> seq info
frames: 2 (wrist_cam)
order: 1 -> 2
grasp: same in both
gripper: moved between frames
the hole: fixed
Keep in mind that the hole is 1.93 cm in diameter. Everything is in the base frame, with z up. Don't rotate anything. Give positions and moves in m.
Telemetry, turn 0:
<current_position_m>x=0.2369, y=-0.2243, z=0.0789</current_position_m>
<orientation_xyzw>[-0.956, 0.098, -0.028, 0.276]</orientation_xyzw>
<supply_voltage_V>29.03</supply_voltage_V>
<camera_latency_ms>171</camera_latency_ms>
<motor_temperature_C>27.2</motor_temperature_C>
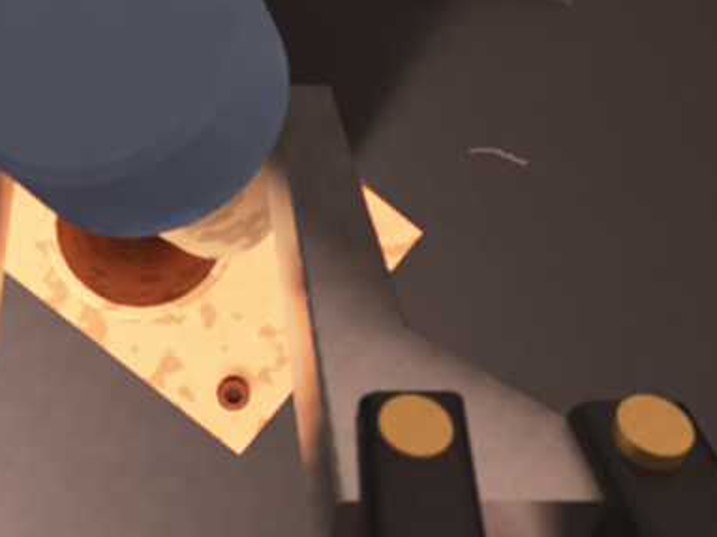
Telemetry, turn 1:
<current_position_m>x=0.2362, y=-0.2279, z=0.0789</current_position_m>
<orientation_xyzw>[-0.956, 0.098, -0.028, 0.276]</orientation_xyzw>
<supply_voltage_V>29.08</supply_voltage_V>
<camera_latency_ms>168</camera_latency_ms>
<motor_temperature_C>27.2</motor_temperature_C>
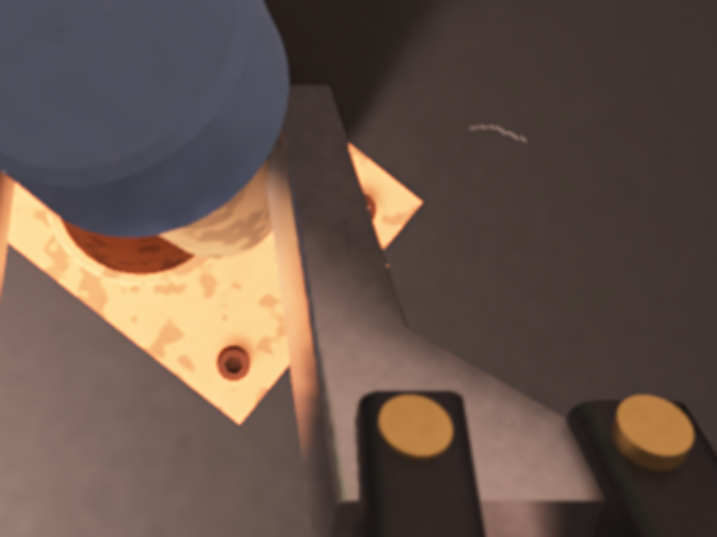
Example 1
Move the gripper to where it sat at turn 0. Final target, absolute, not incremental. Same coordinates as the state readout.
x=0.2369, y=-0.2243, z=0.0789
